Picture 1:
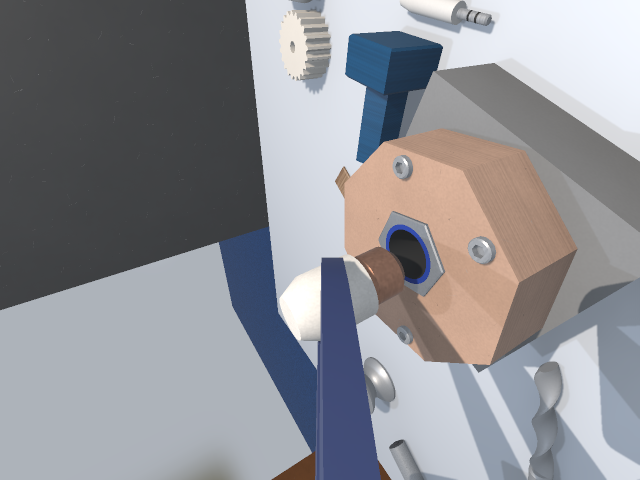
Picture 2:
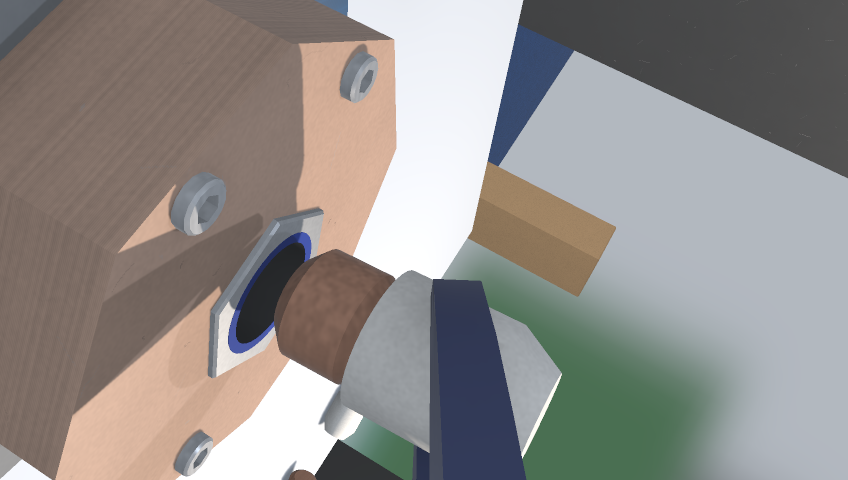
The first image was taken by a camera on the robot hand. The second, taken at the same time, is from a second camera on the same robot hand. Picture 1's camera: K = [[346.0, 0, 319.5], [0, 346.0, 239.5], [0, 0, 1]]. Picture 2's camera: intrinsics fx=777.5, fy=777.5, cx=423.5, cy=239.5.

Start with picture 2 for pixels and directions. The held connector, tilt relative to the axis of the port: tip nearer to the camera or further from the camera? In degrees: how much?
further, 4 degrees
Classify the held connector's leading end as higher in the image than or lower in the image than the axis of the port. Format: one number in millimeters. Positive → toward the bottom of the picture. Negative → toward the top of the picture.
-1.7
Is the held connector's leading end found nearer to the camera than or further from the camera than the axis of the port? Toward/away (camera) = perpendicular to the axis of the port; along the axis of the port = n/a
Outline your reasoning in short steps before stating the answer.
Picture 2: tip at (298, 295), port at (271, 293)
Picture 1: tip at (392, 267), port at (406, 254)
Let g be the gap along the axis, d the offset away from picture 2's camera, and s the offset downward in picture 2
s ≈ -1.7 mm
In picture 2 it looks 3.4 mm out along the axis: 0.95 g + 0.33 d = 3.4
In picture 1 it looks 2.2 mm across the axis (down is positive): -0.86 d + 0.52 s = 2.2
Solving: g = 4.8 mm, d = -3.6 mm
So: nearer
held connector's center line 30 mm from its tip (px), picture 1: (314, 306)
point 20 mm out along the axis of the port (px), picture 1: (357, 275)
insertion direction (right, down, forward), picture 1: [0.85, -0.30, 0.42]
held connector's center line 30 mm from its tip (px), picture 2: (483, 391)
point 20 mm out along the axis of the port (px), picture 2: (385, 359)
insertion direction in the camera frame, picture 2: [-0.86, -0.47, 0.20]
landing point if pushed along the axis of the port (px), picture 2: (270, 278)
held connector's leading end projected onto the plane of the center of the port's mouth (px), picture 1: (403, 262)
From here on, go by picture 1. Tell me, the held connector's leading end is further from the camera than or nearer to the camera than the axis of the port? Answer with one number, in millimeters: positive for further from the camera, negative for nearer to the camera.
3.3
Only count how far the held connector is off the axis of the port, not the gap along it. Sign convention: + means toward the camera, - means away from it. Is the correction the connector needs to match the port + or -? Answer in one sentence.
The correction is +.
